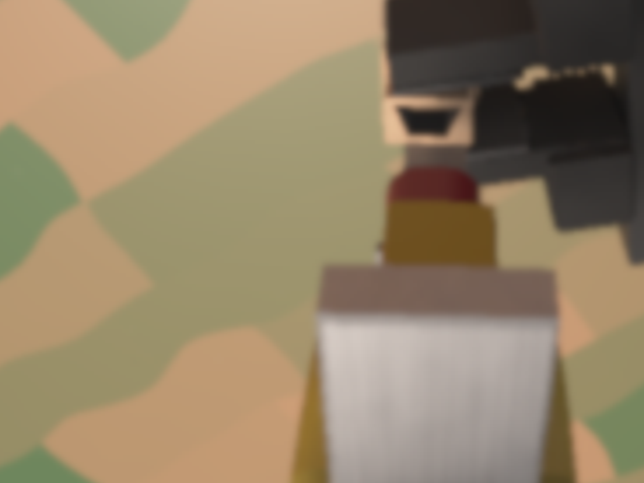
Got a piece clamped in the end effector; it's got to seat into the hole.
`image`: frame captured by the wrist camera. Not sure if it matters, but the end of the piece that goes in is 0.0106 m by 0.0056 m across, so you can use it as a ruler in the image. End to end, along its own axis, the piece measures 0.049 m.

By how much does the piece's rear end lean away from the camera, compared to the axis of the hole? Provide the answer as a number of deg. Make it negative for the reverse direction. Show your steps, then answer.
Leading end at [436, 155]
10 mm back along its center line: [434, 190]
If it were straight, that would be at [434, 192]
The difference has a component of 2.0 px closer to the camera
At about 4.69 px/mm, that's 2.0 / 4.69 = 0.4 mm
Its rear end leans asin(0.4 / 10) = 2° that way, so its leading end points farther from the camera
=> -2
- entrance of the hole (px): [427, 122]
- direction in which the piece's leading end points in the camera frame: [0.02, -0.60, 0.80]
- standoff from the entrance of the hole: 10.0 mm
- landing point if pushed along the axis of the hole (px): [438, 122]
